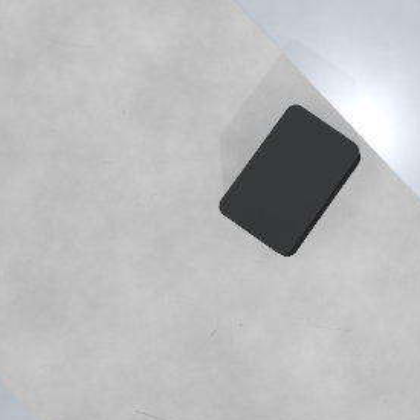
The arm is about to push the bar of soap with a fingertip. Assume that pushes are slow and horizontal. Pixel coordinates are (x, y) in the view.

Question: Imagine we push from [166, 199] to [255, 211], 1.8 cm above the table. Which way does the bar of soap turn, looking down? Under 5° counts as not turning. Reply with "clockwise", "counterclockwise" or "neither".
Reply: counterclockwise

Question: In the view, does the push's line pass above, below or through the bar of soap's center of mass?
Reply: Below it

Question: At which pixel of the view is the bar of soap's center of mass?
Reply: [291, 181]

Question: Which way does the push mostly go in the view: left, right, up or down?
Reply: right
